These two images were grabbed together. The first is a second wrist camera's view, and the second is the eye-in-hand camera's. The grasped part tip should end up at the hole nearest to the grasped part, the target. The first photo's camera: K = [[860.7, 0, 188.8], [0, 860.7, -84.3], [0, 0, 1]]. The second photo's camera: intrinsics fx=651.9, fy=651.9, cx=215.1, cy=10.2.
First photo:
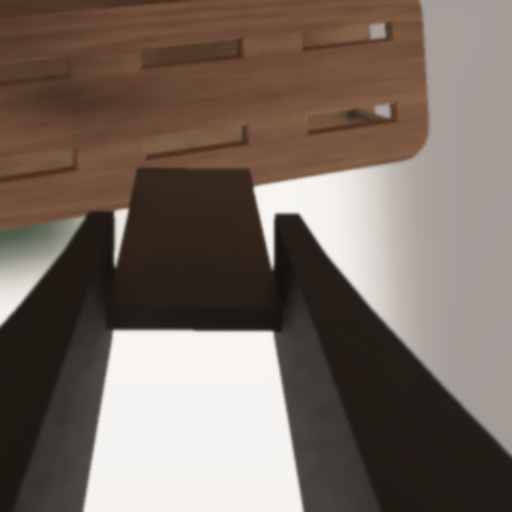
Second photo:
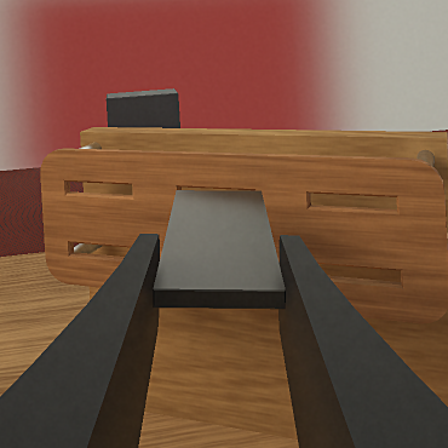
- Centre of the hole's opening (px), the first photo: (197, 141)
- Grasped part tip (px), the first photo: (193, 175)
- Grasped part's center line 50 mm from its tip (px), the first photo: (193, 281)
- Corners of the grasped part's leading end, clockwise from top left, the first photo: (137, 167), (249, 168), (249, 184), (137, 183)
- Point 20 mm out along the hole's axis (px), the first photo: (233, 163)
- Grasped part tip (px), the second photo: (218, 196)
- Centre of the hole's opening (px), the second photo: (215, 195)
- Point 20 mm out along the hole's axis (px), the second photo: (188, 218)
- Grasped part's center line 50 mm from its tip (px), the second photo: (219, 271)
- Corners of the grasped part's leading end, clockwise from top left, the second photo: (176, 190), (261, 190), (261, 203), (176, 202)
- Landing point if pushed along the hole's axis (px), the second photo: (233, 184)
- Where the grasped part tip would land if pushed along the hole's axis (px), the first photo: (174, 161)

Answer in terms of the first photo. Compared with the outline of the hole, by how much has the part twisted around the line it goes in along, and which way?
Clockwise, 4°.

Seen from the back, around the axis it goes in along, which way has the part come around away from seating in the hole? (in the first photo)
Clockwise

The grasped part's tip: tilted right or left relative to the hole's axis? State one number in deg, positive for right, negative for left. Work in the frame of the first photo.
+20

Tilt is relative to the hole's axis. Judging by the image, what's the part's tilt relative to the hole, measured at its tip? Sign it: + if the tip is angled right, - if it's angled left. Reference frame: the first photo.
20°

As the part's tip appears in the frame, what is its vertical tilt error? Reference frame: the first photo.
Tip tilted up

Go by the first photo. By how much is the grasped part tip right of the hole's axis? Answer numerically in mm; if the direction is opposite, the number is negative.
-5

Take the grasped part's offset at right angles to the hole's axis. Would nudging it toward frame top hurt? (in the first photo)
No
